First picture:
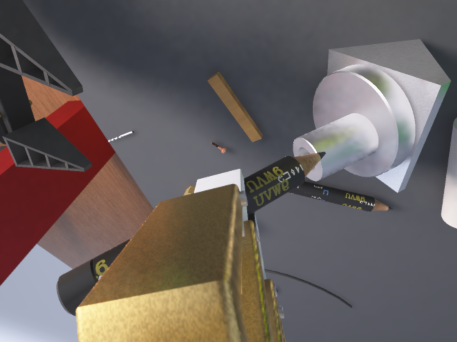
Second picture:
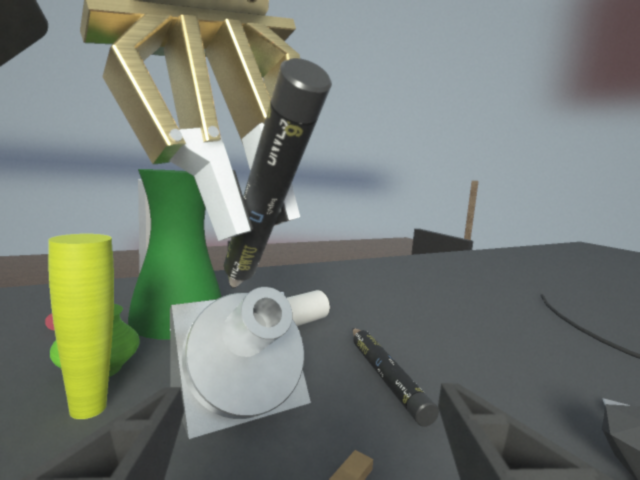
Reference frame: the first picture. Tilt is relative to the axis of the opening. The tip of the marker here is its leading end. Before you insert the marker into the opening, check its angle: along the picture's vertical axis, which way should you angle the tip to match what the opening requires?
Down
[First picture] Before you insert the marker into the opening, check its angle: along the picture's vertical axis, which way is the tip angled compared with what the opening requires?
Up
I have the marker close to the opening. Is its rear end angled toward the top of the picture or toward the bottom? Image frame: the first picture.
Bottom
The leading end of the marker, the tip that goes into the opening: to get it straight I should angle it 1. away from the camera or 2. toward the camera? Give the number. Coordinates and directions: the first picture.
2
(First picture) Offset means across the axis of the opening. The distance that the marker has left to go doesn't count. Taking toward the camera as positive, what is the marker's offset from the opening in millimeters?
25 mm
